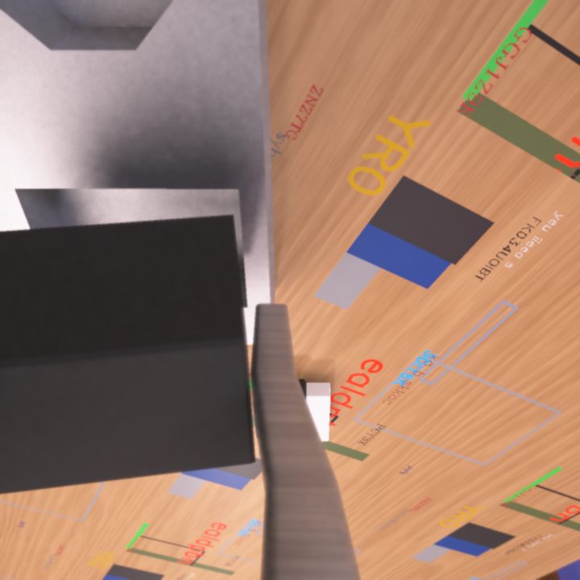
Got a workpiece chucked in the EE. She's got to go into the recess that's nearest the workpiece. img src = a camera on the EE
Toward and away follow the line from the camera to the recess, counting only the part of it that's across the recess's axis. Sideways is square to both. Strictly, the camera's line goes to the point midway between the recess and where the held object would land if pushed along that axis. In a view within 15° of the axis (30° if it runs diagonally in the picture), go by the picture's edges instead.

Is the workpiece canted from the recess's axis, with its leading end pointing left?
Yes
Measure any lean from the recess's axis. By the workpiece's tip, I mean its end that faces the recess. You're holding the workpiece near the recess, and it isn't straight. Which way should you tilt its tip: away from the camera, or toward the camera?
toward
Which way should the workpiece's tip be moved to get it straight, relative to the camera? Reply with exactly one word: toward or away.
toward
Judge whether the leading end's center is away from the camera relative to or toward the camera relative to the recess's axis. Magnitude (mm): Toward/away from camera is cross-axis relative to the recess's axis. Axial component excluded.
Toward, 1 mm
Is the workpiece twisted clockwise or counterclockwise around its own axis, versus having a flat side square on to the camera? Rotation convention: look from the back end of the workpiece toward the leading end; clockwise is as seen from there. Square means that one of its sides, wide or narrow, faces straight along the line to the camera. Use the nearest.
Counterclockwise
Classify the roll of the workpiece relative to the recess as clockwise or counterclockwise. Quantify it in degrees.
Clockwise, 1°
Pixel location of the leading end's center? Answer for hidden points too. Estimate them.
(127, 286)
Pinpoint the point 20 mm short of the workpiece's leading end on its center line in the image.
(119, 344)
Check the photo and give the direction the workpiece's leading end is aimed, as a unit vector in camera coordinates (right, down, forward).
[-0.14, -0.64, 0.76]
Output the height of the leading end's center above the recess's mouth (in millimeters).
15 mm
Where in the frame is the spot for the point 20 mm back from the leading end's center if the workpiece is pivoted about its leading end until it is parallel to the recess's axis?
(104, 346)
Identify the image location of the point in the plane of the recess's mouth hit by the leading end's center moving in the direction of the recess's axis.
(142, 250)
